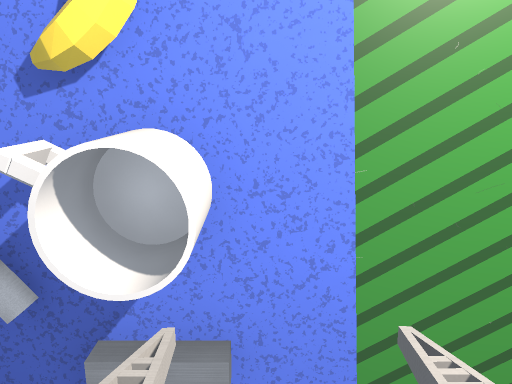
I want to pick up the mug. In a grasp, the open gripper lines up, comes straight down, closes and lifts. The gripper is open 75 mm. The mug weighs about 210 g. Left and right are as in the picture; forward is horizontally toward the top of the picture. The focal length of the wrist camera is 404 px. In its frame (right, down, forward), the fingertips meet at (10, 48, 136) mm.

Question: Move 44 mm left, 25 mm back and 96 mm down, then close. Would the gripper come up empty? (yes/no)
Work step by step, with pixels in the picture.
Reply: Open fingertips: (133, 280) and (262, 279)
Their height above the table: 51 mm
Way in: a finger hits the mug at (119, 300).
Answer: yes

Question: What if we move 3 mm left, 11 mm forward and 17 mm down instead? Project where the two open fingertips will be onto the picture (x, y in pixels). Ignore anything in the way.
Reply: (176, 283) and (377, 282)
